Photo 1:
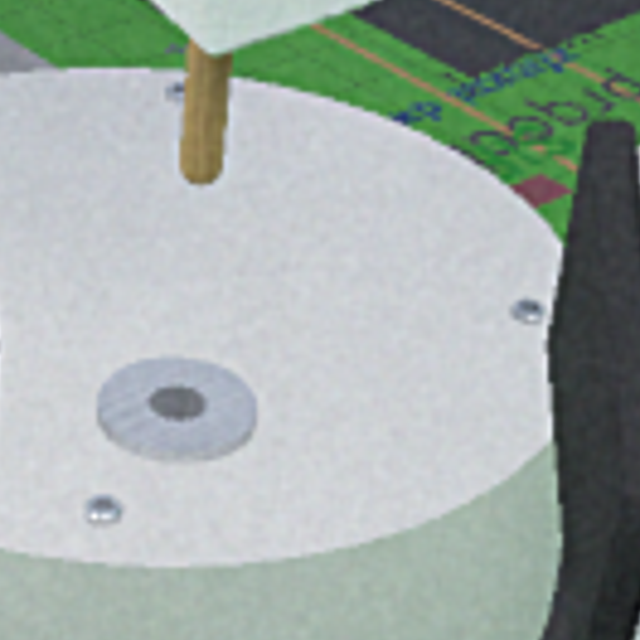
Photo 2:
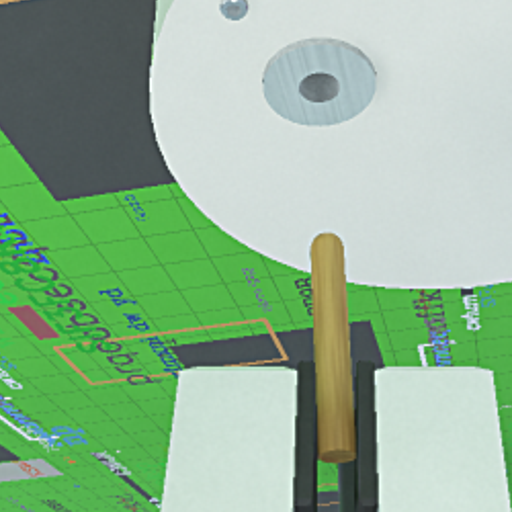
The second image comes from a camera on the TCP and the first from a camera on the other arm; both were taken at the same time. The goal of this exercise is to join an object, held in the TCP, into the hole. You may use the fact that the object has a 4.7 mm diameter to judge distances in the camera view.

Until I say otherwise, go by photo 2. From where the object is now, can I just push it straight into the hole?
Yes. It's lined up and straight, so slide it straight in.
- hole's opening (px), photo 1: (177, 403)
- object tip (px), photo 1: (199, 182)
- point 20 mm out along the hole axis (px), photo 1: (189, 248)
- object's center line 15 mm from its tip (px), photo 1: (209, 56)
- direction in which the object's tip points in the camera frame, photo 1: [-0.08, 0.91, 0.40]
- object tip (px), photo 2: (326, 235)
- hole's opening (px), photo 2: (319, 87)
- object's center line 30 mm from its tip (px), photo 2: (336, 434)
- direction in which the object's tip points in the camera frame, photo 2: [-0.05, -0.86, 0.51]
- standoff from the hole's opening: 27.9 mm
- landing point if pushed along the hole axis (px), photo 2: (319, 90)
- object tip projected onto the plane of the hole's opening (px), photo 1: (182, 401)
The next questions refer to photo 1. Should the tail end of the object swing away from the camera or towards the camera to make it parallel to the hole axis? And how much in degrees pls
0 deg
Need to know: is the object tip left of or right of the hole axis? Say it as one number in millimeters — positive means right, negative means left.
+0.5
